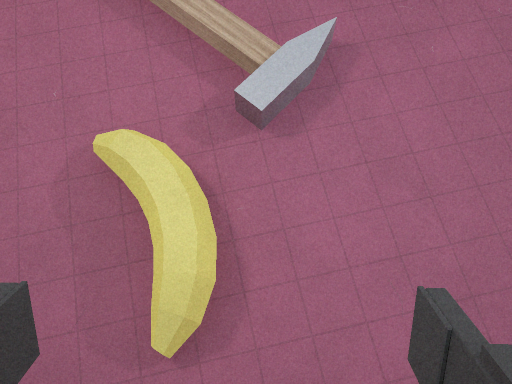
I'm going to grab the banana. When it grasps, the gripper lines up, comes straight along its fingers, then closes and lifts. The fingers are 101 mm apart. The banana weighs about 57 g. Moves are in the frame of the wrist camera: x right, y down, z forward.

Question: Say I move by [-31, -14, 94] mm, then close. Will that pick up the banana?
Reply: Yes.

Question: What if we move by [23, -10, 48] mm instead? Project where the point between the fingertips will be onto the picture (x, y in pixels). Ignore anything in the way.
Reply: [291, 256]

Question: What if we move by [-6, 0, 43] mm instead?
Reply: [214, 285]

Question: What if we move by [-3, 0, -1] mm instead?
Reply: [210, 321]

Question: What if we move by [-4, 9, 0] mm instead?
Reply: [205, 354]

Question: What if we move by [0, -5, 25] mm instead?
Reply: [228, 281]

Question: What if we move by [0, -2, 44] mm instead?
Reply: [231, 278]

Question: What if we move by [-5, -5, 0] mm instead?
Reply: [204, 302]
